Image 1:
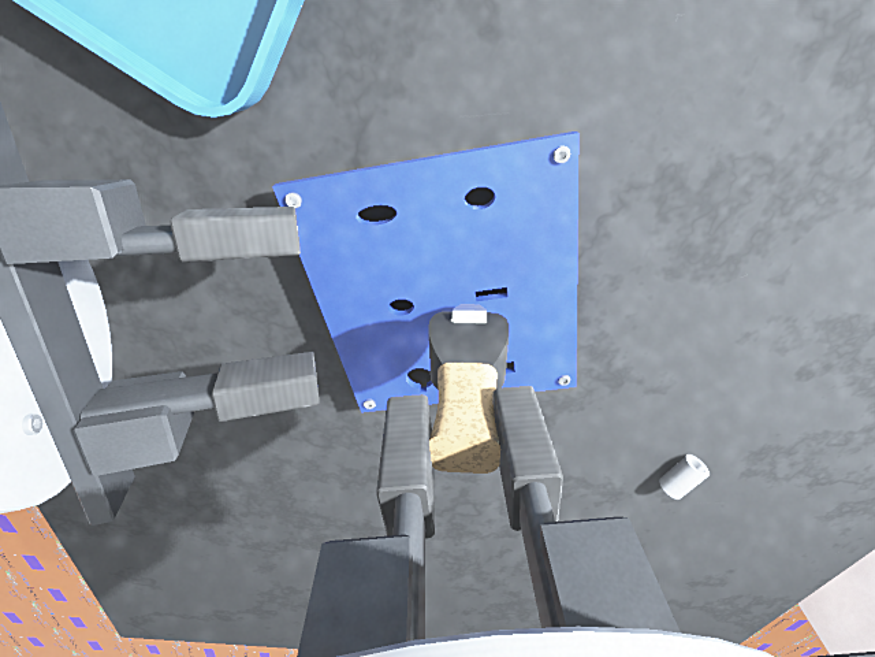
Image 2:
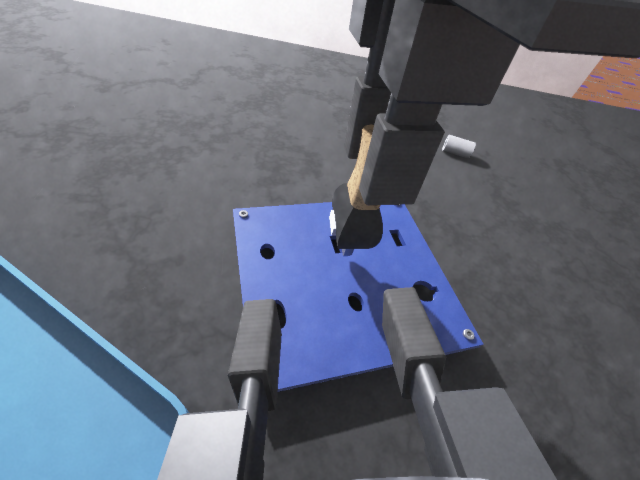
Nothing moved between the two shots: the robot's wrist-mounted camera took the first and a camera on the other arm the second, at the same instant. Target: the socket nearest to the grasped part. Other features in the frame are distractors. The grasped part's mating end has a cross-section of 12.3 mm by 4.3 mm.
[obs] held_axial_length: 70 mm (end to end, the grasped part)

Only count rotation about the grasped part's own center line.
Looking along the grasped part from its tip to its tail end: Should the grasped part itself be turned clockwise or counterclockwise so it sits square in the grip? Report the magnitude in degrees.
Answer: clockwise, 3 deg

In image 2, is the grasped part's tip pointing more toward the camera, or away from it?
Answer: away
